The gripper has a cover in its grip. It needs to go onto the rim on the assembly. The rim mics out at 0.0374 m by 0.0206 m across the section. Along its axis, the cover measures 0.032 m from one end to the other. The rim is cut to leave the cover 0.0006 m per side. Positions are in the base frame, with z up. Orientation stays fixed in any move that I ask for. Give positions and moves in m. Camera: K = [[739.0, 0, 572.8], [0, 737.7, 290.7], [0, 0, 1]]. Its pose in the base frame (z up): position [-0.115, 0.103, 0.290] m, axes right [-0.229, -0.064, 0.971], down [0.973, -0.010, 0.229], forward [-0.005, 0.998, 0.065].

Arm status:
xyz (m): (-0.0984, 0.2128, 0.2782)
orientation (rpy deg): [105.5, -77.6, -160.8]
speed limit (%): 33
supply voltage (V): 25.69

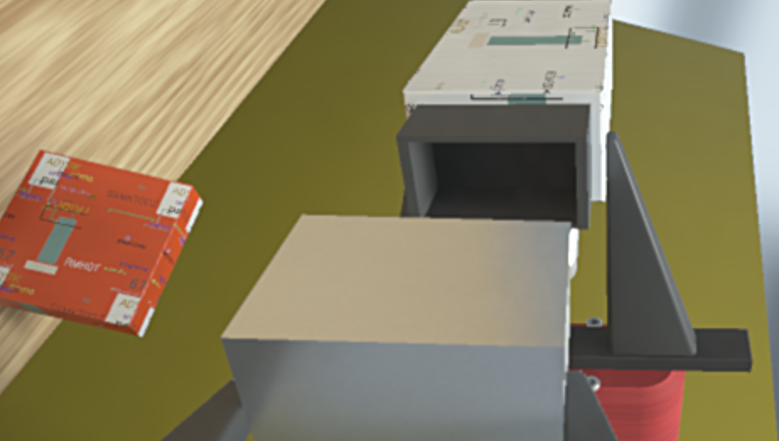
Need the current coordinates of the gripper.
(-0.0984, 0.2128, 0.2782)
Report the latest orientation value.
[105.5, -77.6, -160.8]
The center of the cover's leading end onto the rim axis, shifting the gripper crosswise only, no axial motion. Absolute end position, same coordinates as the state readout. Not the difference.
(-0.1029, 0.2098, 0.2818)
